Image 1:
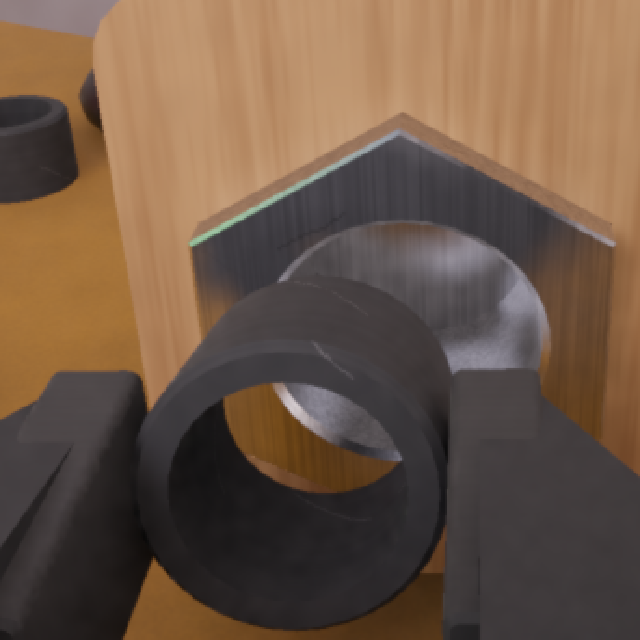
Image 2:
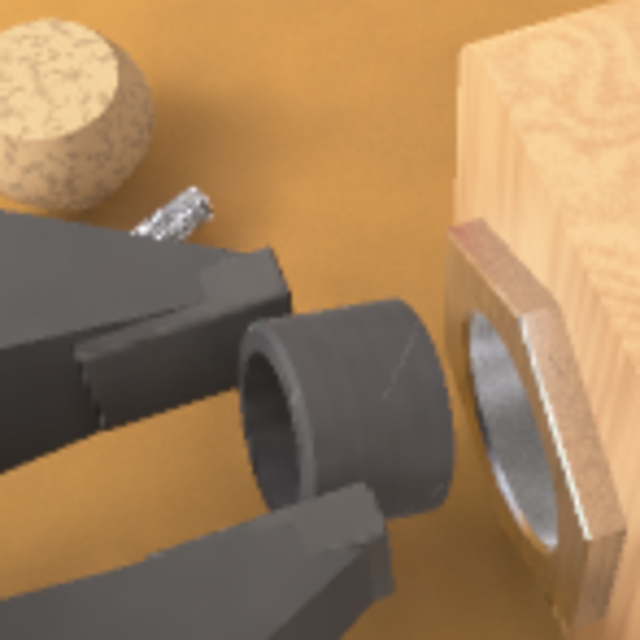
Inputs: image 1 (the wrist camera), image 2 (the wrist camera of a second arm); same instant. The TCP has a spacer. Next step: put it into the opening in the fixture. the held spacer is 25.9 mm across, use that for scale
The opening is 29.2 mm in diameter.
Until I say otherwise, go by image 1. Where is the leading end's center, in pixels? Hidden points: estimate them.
(323, 402)
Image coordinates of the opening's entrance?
(406, 348)
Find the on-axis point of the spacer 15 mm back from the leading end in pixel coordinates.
(294, 478)
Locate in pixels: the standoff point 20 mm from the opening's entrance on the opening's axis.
(391, 477)
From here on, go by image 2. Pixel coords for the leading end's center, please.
(409, 405)
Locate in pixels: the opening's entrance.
(507, 432)
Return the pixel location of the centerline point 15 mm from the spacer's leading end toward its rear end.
(292, 428)
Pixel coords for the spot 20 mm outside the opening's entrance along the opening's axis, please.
(350, 485)
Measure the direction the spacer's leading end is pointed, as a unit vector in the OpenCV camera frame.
[0.92, -0.21, 0.33]
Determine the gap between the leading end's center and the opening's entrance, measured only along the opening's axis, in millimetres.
9.7 mm
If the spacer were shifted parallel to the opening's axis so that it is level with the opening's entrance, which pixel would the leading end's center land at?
(485, 381)
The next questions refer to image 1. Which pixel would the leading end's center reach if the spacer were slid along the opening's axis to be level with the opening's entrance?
(336, 346)
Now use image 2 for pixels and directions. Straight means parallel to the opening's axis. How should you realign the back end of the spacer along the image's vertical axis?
Tilt it down
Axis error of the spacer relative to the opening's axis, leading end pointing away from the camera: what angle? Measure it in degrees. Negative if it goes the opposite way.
11
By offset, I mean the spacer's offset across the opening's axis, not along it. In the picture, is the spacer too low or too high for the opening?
It's too high in the picture.
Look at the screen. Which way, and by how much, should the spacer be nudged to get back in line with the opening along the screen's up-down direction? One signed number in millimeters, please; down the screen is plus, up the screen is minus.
+6.7 mm
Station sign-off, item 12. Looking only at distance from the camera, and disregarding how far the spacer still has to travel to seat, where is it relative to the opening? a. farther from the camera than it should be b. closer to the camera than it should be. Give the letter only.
a
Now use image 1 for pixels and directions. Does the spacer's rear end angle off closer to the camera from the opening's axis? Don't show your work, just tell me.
yes
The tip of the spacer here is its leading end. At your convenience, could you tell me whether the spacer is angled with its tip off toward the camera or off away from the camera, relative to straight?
Away
